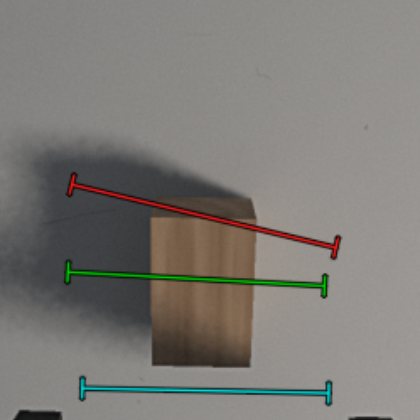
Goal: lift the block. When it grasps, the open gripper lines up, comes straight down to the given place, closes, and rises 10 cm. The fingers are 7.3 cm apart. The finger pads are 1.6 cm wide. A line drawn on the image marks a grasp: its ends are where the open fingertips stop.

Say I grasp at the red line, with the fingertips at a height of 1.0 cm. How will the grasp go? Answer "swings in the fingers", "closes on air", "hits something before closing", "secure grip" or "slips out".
secure grip
